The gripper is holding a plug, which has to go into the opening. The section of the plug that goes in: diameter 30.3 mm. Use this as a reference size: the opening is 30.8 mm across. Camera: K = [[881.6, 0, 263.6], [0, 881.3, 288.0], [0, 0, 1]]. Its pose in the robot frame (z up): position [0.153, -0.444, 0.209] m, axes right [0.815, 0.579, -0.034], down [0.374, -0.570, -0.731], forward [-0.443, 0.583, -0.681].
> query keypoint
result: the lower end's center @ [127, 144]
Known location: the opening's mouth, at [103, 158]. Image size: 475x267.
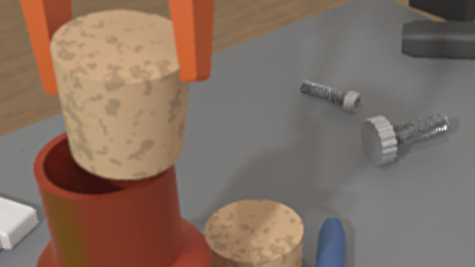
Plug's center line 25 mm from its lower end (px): [122, 56]
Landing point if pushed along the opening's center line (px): [129, 158]
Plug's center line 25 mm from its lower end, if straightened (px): [112, 54]
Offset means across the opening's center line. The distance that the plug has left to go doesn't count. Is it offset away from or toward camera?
Toward
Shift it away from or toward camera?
Away
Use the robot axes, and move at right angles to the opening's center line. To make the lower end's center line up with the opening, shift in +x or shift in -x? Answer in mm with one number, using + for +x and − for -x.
-5.8
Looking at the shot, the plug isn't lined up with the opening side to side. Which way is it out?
Right
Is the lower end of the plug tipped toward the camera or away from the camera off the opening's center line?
Away
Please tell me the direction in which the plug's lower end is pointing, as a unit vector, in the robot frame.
[-0.11, -0.03, -0.99]
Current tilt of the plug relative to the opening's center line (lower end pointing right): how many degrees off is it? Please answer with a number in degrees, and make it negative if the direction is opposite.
-5
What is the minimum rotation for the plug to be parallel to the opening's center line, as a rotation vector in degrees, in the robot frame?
[2, -6, 0]
